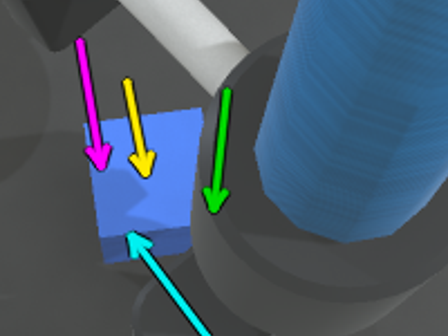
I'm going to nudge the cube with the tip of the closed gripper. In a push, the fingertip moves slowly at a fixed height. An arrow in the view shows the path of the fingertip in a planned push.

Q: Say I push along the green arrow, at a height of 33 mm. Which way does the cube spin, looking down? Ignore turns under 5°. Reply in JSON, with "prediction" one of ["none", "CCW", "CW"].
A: {"prediction": "CW"}
